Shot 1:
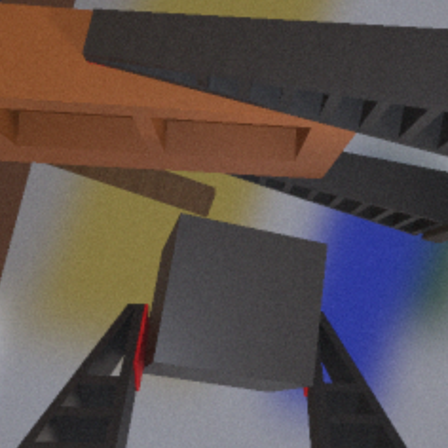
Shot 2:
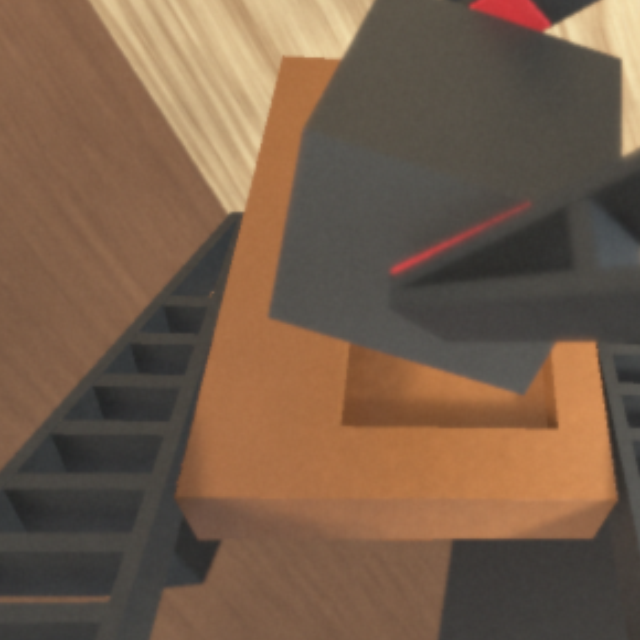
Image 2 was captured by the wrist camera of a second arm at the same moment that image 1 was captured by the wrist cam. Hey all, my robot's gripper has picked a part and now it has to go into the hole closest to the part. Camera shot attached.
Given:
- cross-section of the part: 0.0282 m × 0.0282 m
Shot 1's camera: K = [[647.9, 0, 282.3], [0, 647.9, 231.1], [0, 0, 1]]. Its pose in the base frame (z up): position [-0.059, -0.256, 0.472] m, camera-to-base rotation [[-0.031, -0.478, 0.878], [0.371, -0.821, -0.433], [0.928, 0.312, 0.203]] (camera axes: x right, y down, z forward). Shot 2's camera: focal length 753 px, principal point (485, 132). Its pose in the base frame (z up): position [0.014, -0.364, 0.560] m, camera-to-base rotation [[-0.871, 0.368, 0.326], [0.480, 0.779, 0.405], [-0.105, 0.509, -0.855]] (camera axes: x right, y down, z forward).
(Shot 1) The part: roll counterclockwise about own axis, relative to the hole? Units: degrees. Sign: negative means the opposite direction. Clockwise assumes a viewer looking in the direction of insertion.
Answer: -11.2
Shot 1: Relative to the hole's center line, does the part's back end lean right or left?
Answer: left
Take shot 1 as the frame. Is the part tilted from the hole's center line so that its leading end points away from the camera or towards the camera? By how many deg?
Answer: 11.4 degrees away
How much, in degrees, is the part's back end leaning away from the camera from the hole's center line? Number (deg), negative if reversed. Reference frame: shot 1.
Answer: -11.4
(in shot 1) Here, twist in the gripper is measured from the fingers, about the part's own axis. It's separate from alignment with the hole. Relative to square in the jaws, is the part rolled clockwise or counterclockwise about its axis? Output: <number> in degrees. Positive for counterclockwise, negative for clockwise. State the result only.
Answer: -11.7
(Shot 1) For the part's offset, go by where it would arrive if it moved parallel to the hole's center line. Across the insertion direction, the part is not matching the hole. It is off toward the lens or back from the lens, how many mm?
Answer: Back from the lens, 4.2 mm.
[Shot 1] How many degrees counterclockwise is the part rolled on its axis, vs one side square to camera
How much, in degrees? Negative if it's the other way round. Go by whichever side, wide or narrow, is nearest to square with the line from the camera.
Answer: -10.9
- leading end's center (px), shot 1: (238, 247)
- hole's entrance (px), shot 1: (230, 142)
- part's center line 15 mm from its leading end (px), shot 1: (228, 319)
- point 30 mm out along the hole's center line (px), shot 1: (223, 292)
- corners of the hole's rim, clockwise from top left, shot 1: (149, 117), (311, 127), (294, 161), (165, 154)
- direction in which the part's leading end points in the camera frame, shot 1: [0.12, -0.94, 0.31]
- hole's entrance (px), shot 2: (449, 327)
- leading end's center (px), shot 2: (424, 259)
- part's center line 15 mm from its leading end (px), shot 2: (457, 170)
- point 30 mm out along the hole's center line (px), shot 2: (465, 194)
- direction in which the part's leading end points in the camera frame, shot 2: [-0.29, 0.74, 0.61]
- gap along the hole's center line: 20.7 mm
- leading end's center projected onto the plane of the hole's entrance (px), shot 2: (418, 343)
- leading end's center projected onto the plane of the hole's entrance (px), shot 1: (243, 148)
